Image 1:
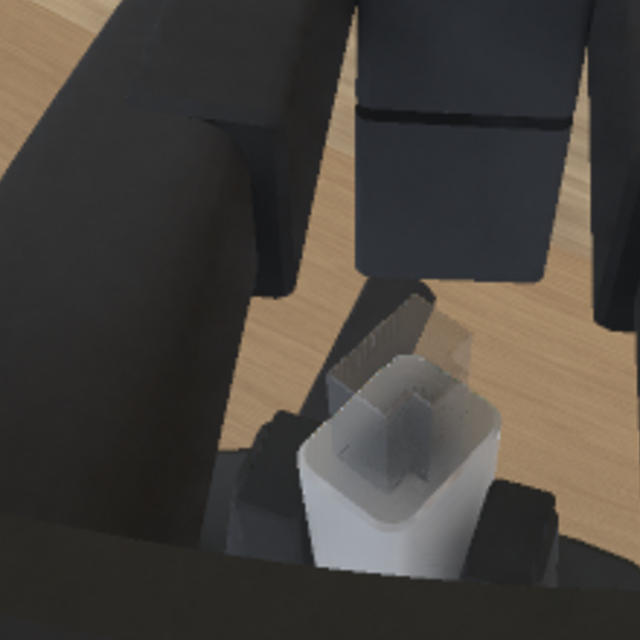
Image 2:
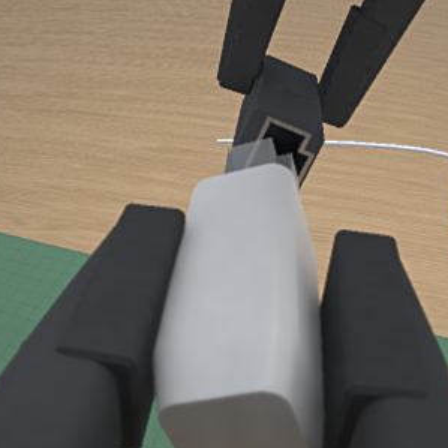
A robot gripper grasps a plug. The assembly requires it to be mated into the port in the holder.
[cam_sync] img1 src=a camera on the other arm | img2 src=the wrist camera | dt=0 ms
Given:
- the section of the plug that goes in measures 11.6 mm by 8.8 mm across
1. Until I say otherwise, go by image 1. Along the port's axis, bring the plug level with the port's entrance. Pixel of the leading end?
[405, 235]
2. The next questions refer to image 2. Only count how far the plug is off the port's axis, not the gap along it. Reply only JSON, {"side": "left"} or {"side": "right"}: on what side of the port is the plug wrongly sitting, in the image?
{"side": "left"}
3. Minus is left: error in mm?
-2.1 mm
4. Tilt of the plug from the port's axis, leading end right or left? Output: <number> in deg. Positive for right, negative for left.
-1
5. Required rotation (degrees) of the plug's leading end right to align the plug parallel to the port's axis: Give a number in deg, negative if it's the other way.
1
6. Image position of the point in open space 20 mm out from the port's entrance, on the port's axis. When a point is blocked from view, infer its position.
[270, 211]
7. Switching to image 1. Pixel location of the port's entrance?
[450, 205]
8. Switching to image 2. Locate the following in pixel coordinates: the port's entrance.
[274, 156]
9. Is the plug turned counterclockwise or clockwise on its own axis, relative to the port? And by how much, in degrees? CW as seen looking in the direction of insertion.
39° counterclockwise
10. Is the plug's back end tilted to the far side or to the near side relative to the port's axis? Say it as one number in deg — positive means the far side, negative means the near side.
1
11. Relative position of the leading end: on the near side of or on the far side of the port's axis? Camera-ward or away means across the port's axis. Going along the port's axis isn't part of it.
Near side
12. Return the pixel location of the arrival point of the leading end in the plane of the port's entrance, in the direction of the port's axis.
[264, 135]
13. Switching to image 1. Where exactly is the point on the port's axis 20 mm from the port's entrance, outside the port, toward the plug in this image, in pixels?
[437, 349]
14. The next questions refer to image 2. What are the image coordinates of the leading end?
[260, 174]
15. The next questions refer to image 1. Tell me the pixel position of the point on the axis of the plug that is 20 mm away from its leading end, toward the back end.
[400, 460]
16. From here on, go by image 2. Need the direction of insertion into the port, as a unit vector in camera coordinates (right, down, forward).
[0.04, -0.59, 0.81]
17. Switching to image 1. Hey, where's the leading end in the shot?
[400, 352]
